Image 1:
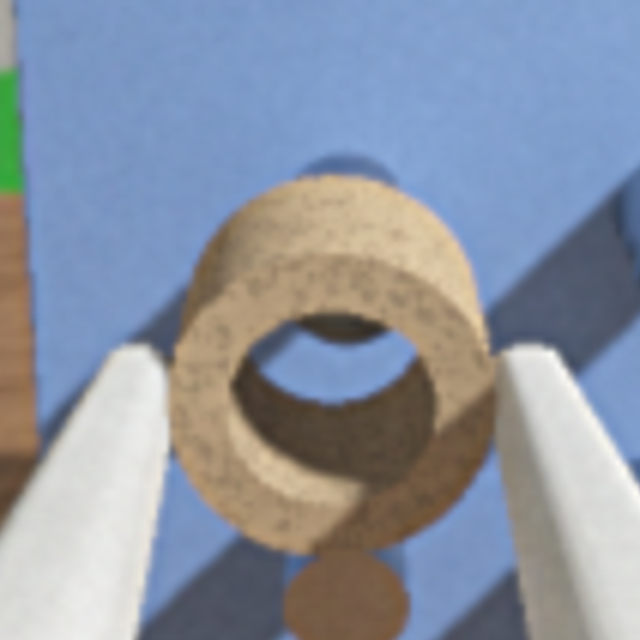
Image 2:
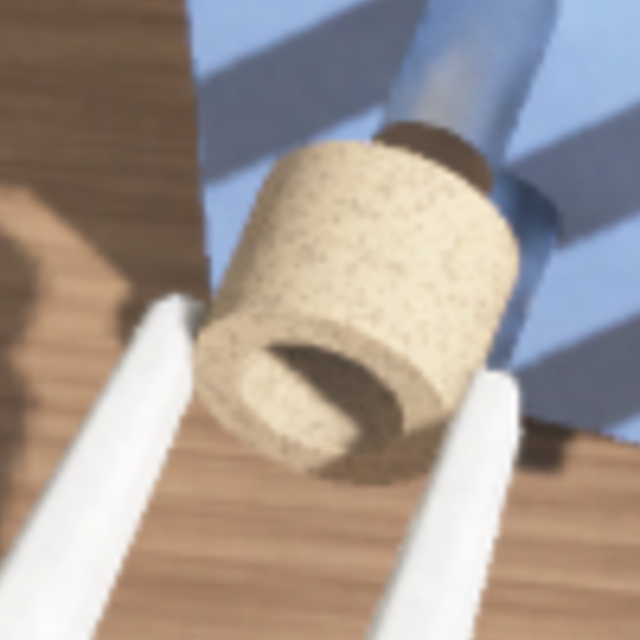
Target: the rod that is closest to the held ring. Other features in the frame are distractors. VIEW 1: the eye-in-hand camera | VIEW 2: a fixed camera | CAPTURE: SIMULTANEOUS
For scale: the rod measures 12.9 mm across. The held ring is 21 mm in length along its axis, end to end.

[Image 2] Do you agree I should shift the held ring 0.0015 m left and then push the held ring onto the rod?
Not yet. That move goes the wrong way. Shift the held ring 0.0015 m right. Then guide it straight on.
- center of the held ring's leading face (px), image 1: (332, 315)
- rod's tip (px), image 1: (347, 283)
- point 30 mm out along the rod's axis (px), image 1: (350, 409)
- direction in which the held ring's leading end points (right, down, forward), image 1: [0.00, -0.34, 0.94]
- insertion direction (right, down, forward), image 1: [0.00, -0.34, 0.94]
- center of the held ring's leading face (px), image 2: (389, 229)
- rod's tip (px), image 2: (431, 165)
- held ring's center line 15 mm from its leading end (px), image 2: (341, 347)
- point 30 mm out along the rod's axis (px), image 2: (336, 400)
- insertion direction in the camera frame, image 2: [0.31, -0.76, 0.57]
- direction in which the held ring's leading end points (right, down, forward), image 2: [0.31, -0.76, 0.57]
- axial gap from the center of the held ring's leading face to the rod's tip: 0.0090 m
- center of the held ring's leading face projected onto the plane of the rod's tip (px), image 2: (417, 161)
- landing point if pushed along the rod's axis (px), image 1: (332, 282)

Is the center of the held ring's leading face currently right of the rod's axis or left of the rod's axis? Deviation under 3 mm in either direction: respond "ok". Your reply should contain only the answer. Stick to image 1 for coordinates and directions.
ok

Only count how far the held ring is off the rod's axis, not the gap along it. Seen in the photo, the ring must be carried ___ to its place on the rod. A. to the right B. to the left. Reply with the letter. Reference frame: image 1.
A
